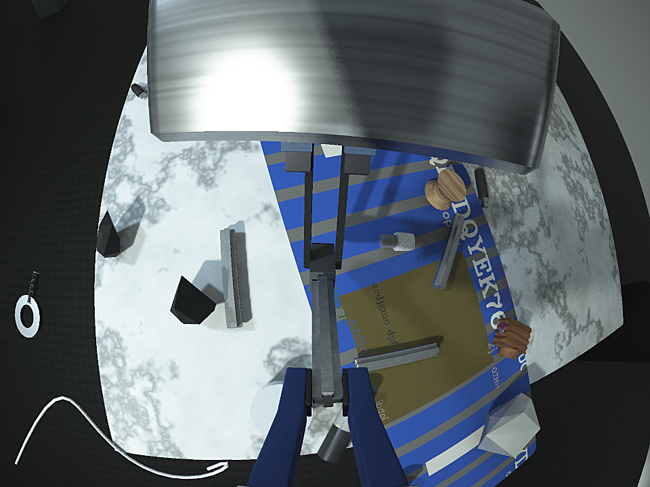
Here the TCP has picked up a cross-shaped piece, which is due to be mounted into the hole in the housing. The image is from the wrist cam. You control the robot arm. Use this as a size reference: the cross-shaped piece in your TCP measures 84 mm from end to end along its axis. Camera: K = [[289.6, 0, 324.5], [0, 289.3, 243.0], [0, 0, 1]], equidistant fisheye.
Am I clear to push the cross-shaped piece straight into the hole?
Not yet. Turn the cross-shaped piece 3° clockwise, as seen from its rear end. Move the cross-shaped piece 3.9 mm away from the camera. Then slide it straight in.
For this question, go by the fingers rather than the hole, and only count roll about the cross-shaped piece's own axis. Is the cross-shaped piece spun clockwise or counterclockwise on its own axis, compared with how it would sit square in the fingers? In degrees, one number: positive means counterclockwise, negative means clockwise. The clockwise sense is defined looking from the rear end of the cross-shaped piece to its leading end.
0
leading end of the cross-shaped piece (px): [322, 282]
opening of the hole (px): [322, 282]
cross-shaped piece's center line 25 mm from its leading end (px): [323, 309]
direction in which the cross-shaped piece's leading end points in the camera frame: [-0.03, -0.50, 0.87]
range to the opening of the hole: 19.1 cm
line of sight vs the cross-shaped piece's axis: 38°
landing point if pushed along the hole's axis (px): [322, 278]
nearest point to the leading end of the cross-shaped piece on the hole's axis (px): [322, 287]
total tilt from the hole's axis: 2°
